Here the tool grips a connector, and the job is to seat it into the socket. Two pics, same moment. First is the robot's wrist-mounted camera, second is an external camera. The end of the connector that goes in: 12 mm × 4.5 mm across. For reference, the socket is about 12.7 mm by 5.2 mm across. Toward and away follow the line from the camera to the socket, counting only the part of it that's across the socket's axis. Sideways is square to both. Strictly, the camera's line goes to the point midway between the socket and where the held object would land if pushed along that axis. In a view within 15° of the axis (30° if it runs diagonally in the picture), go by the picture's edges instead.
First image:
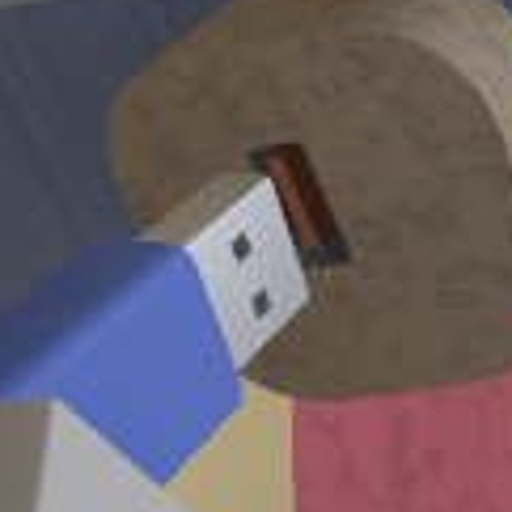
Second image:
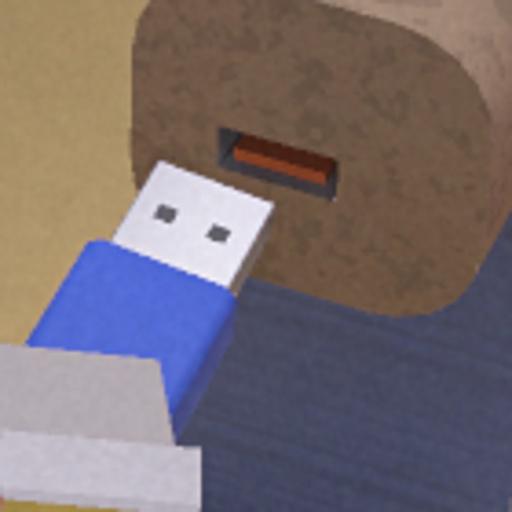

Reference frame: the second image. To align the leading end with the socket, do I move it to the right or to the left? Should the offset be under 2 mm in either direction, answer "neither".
Right

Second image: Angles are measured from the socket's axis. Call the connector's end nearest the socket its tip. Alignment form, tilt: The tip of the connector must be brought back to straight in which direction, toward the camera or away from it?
The tip must be brought back 10° away from the camera.

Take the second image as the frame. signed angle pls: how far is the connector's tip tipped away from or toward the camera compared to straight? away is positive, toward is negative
-10°

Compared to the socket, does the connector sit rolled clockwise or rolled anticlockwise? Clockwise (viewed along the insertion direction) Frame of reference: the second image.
Clockwise

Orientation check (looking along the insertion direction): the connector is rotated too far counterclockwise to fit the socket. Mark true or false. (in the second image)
False

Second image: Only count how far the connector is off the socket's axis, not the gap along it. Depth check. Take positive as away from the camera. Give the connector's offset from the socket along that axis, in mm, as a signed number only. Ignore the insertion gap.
-0.8

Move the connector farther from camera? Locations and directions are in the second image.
Yes

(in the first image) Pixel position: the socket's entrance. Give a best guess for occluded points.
(300,207)

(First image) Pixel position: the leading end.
(268,235)

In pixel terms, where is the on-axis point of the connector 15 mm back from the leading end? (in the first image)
(147,345)

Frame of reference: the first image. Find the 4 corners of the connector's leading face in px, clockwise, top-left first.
(221,170), (271,173), (312,297), (264,293)

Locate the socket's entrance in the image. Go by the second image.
(276,163)

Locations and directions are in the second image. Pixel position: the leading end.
(215,195)

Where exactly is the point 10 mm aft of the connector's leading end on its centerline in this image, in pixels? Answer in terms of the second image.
(171,272)

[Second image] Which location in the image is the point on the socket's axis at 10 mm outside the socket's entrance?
(235,222)

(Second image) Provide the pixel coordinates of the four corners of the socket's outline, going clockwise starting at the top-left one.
(217,125), (339,159), (335,202), (216,167)

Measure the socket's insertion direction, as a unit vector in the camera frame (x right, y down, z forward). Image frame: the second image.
[0.31, -0.50, 0.81]

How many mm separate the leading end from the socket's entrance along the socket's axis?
9.5 mm

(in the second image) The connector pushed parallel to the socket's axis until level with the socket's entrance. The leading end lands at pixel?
(255,140)

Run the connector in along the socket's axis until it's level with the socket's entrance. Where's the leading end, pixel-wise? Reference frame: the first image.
(312,181)
